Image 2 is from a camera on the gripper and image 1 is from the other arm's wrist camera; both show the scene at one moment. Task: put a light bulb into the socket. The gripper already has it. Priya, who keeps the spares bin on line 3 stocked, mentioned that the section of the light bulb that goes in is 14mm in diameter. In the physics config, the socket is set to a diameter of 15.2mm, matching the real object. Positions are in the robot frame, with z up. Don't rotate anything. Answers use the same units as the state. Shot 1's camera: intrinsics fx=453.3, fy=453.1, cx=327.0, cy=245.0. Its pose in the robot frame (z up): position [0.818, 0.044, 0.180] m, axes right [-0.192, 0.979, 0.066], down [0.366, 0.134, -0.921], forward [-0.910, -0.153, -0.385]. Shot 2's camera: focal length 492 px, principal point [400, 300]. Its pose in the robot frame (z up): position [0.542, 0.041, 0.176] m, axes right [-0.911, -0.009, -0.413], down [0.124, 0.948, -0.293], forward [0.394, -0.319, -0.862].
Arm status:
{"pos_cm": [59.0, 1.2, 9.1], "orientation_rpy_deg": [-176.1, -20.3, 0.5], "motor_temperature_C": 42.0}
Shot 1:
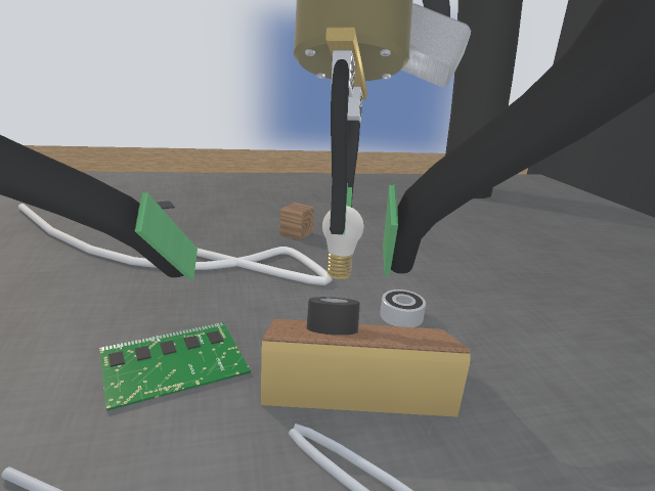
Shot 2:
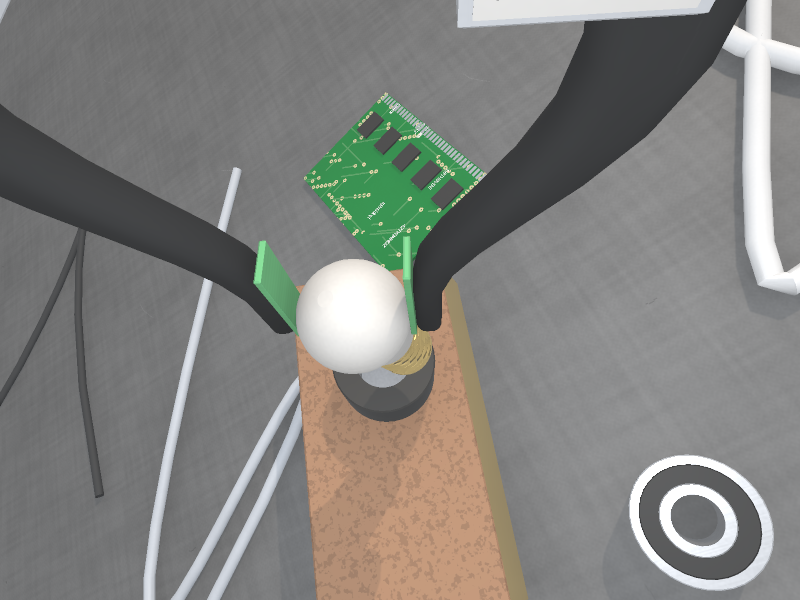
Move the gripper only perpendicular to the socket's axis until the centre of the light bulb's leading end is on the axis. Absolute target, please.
[59.6, 1.1, 9.4]
